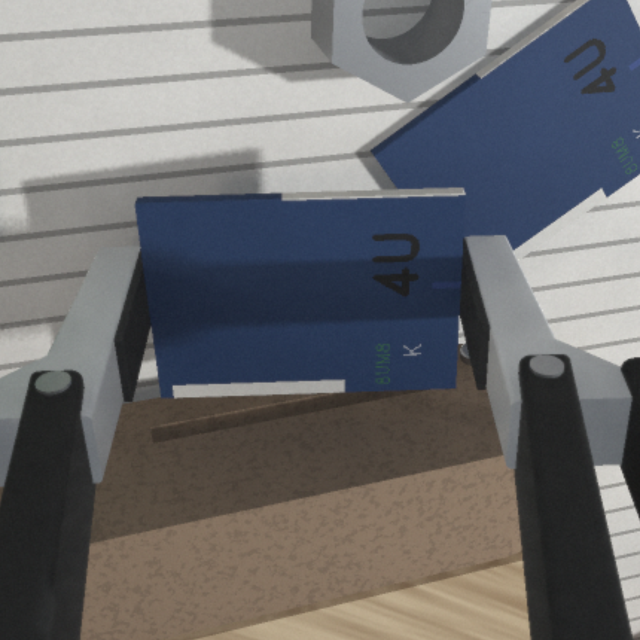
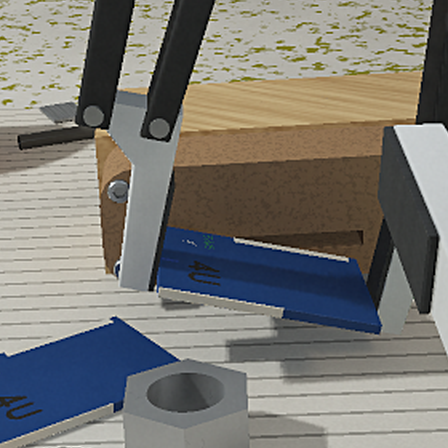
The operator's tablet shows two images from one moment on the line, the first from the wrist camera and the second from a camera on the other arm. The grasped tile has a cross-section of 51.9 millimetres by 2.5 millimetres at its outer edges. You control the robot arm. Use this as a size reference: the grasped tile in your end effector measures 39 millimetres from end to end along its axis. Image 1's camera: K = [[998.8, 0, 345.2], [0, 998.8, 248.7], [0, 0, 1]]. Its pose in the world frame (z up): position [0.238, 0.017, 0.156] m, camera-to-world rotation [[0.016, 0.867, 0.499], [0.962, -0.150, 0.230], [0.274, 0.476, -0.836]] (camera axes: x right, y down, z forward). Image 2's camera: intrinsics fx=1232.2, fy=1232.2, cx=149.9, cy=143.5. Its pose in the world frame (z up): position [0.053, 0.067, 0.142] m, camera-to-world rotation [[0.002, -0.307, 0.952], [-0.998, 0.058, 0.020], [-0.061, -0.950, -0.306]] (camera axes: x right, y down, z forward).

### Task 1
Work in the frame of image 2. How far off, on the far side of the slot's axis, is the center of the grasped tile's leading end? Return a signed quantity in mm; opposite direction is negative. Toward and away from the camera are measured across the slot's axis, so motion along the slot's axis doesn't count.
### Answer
-1.4

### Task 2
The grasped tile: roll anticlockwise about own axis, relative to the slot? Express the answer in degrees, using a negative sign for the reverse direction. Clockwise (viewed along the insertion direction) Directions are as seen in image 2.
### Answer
-14
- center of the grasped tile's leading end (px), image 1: (308, 389)
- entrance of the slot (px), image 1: (301, 406)
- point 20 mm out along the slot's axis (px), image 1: (297, 313)
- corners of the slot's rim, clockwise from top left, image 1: (150, 427), (438, 372), (446, 386), (153, 443)
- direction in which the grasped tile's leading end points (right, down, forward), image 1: [0.02, 0.87, 0.50]
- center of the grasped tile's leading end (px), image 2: (256, 246)
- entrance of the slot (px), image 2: (259, 243)
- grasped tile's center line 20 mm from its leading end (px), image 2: (263, 277)
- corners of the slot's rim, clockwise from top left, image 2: (156, 241), (362, 230), (363, 245), (157, 257)
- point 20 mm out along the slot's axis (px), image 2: (266, 275)
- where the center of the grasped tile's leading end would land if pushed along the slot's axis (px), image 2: (255, 239)
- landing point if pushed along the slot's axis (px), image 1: (309, 409)

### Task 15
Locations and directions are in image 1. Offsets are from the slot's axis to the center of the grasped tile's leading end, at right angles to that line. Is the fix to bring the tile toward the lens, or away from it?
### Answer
Away from the lens, 1.0 mm.

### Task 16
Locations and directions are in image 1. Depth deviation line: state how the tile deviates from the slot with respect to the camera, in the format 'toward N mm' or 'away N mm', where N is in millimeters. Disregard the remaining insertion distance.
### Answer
toward 1.0 mm
